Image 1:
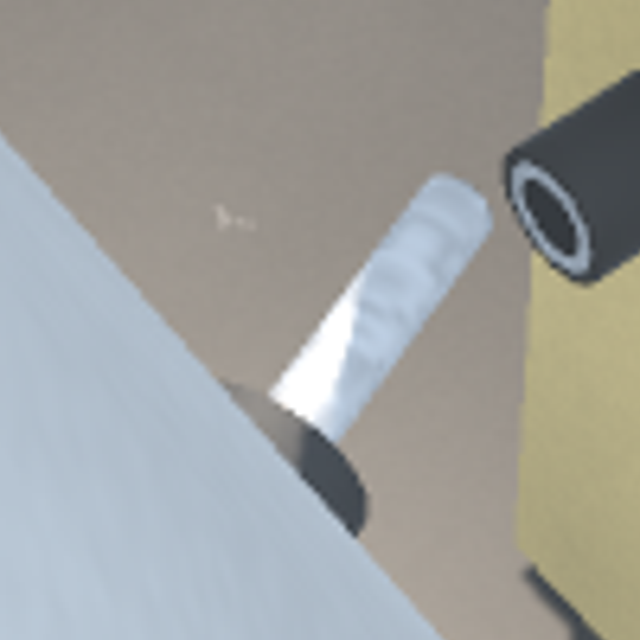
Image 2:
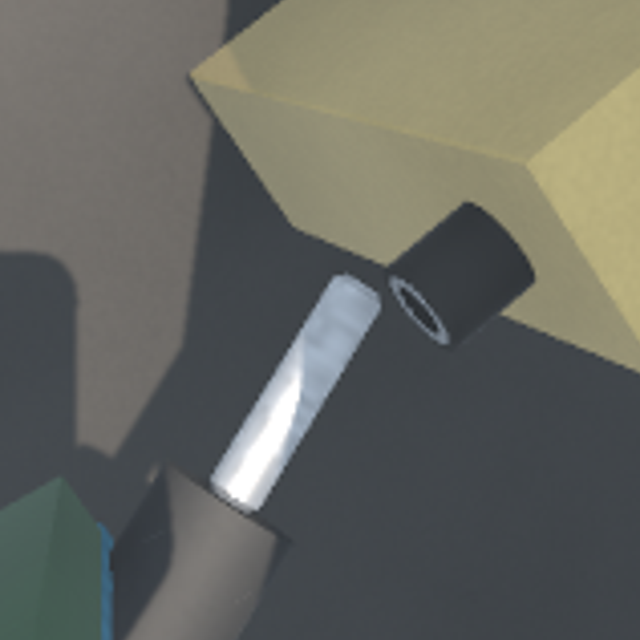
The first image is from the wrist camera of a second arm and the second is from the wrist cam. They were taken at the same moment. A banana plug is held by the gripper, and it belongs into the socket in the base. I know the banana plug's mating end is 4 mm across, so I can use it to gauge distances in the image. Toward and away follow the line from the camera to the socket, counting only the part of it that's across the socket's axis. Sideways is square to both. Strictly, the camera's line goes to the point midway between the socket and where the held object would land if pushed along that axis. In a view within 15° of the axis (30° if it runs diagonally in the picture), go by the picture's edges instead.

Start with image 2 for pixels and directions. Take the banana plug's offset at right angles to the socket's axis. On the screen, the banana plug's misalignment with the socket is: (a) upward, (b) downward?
(a) upward

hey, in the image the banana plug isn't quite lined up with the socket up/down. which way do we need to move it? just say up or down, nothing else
down

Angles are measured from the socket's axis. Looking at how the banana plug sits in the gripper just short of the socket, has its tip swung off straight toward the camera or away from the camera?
Its tip has swung 9° toward the camera.

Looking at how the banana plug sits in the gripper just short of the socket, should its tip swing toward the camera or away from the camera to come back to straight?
Its tip should swing 9° away from the camera.

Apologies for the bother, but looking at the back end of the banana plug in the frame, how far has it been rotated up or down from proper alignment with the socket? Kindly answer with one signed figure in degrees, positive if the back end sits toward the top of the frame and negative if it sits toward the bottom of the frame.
-18°
